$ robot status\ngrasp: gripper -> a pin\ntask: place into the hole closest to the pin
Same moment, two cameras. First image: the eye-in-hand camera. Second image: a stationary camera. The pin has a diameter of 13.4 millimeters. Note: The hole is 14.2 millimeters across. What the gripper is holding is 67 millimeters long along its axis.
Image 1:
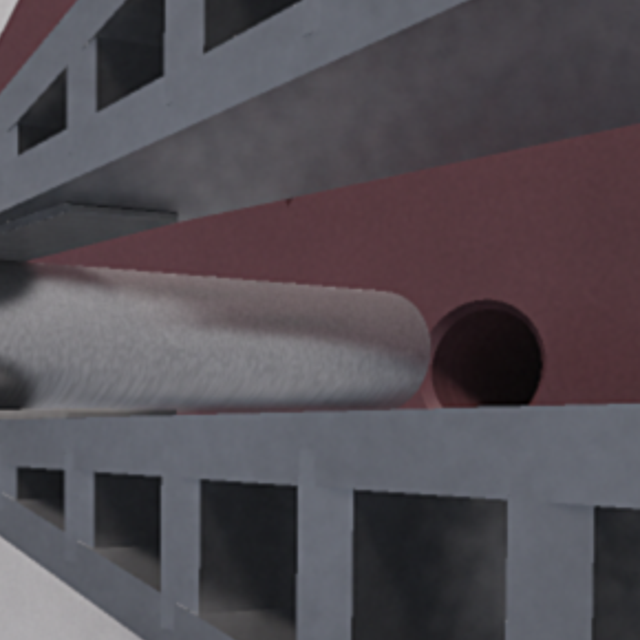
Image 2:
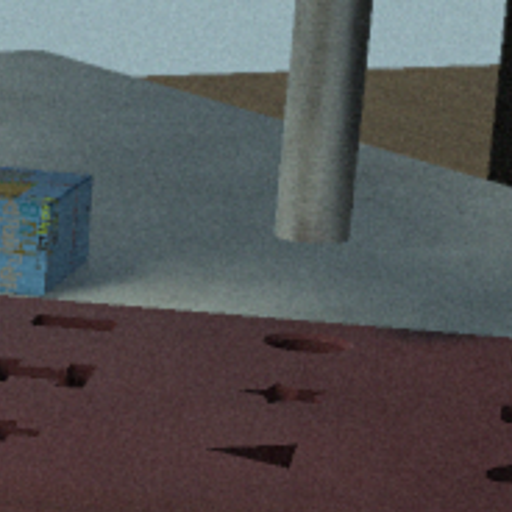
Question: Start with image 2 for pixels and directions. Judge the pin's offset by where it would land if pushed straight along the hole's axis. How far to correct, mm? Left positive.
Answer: -0.9 mm
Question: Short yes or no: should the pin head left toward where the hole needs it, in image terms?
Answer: No
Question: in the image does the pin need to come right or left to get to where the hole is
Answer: right
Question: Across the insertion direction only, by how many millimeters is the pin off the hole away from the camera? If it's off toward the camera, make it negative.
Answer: -0.6 mm
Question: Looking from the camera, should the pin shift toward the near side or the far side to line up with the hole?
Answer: Far side
